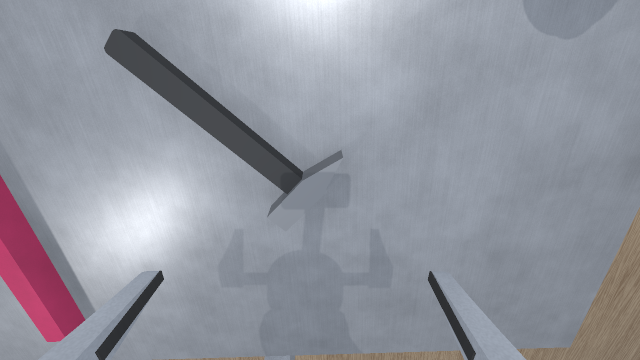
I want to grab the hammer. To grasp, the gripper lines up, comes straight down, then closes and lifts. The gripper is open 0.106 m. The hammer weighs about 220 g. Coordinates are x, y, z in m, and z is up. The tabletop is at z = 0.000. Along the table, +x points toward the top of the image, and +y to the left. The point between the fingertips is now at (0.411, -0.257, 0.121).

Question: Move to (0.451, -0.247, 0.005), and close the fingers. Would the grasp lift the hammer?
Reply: No
